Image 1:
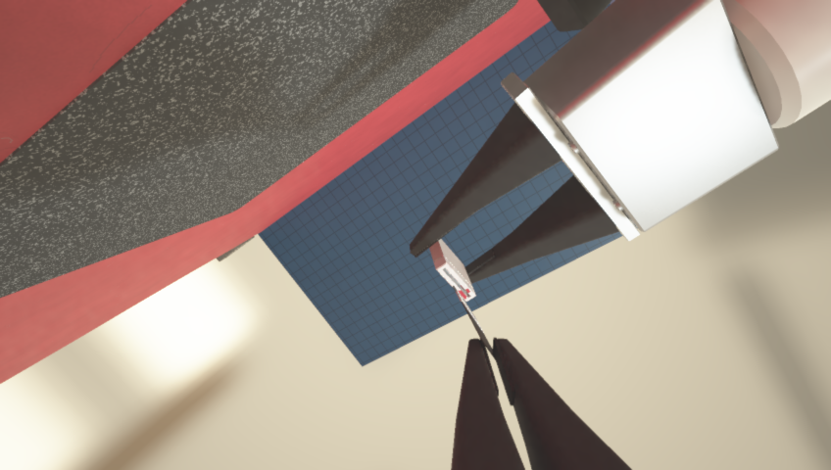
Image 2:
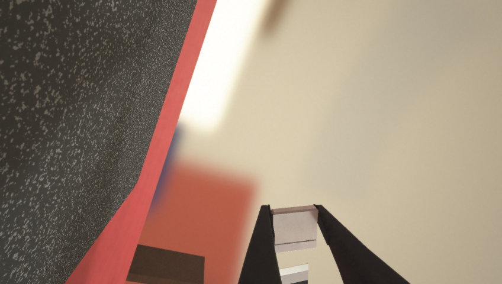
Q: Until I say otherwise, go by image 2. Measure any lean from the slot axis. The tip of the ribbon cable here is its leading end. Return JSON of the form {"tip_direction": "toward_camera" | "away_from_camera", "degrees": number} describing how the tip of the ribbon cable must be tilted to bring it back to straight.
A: {"tip_direction": "toward_camera", "degrees": 6}
